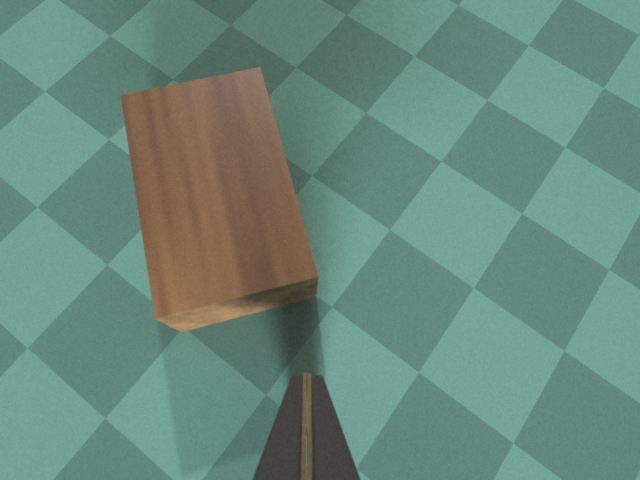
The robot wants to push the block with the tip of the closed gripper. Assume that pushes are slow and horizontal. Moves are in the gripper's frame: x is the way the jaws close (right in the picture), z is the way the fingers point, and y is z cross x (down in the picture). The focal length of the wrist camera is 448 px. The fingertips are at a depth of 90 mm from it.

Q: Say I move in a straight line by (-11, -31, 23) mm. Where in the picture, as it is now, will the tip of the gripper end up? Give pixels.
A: (261, 226)

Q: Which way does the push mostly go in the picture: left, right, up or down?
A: up

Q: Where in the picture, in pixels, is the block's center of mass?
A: (221, 198)

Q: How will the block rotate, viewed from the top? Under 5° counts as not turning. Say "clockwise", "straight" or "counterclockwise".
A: counterclockwise
